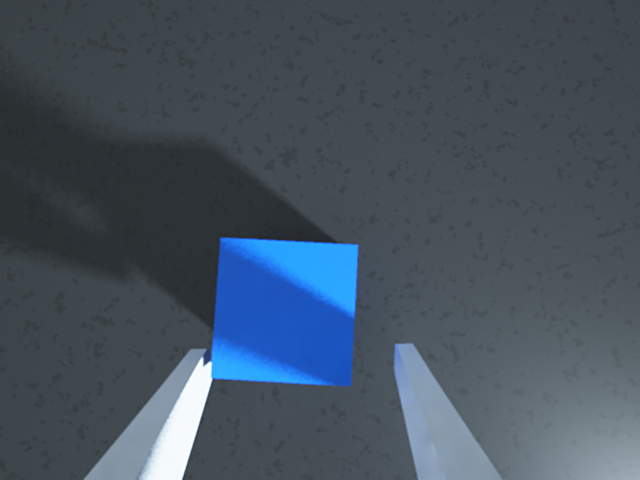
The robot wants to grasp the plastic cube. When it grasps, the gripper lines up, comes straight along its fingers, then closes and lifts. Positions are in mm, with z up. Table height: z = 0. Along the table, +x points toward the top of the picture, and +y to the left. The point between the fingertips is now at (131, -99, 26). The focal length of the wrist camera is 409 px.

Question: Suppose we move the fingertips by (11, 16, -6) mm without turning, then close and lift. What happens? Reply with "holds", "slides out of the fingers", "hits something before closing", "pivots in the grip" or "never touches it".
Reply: hits something before closing
